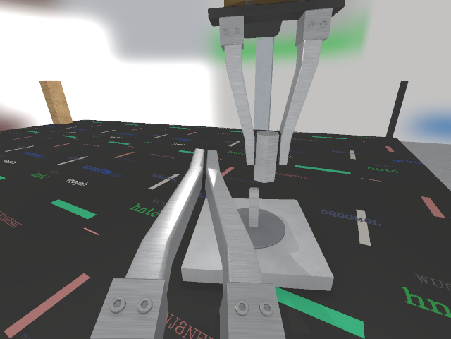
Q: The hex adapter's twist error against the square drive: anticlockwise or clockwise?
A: The twist error is anticlockwise.

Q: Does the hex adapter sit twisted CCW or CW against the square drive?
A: It sits twisted 27° CCW.

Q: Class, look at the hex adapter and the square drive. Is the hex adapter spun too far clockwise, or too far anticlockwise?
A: anticlockwise

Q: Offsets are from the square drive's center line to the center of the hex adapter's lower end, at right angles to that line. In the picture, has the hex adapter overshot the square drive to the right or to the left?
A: It has overshot to the right.

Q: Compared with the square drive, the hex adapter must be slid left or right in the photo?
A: Left
